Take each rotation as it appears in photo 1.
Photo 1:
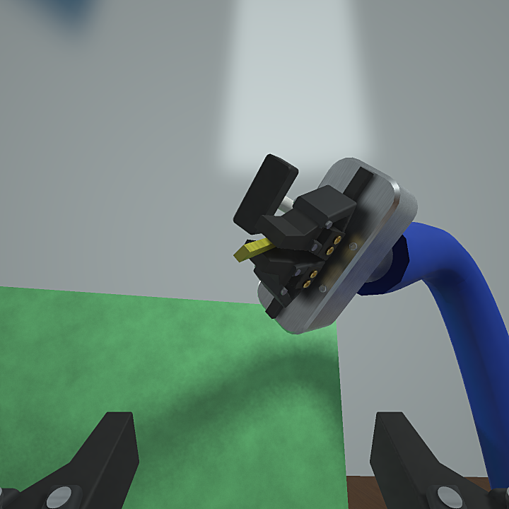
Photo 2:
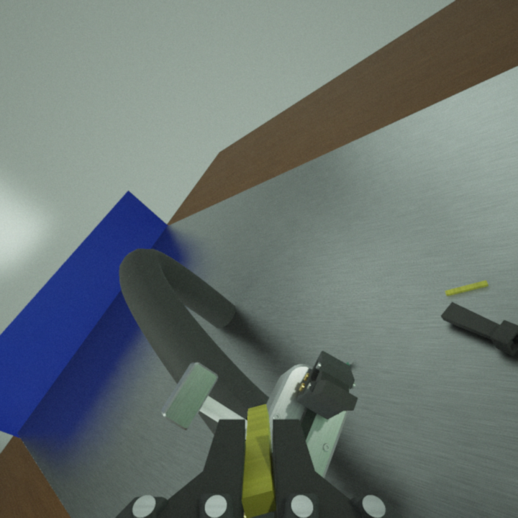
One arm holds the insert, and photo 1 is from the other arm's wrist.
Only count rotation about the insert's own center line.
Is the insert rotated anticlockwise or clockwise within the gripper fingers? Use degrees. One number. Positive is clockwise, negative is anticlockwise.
+14

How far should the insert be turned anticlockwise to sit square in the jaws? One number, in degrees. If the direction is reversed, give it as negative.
+14
